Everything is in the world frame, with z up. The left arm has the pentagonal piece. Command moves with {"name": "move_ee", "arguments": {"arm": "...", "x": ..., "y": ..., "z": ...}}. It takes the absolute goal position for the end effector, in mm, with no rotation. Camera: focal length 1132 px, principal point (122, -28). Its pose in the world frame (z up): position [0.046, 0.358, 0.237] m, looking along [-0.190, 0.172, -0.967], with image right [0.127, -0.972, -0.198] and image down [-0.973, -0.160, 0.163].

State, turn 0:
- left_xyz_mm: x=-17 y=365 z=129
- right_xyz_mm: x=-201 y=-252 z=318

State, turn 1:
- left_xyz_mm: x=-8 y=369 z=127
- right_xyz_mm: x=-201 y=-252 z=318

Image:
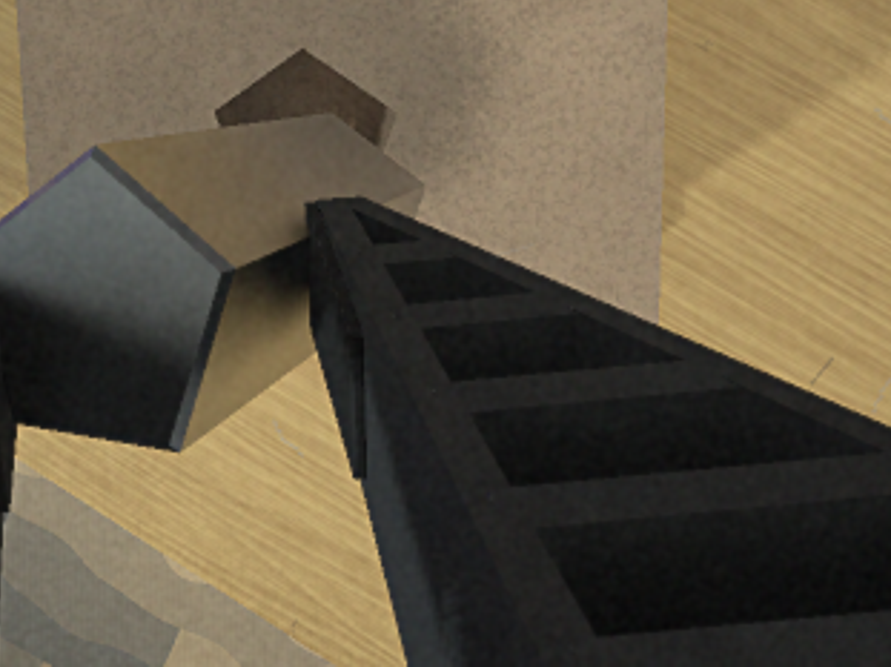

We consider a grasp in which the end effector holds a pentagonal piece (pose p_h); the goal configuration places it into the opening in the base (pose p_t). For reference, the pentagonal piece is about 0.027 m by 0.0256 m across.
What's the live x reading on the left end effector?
-8 mm
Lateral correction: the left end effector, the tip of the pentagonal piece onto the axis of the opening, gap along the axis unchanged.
{"name": "move_ee", "arguments": {"arm": "left", "x": -9, "y": 375, "z": 127}}
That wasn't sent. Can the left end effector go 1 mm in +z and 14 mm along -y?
{"name": "move_ee", "arguments": {"arm": "left", "x": -8, "y": 355, "z": 128}}
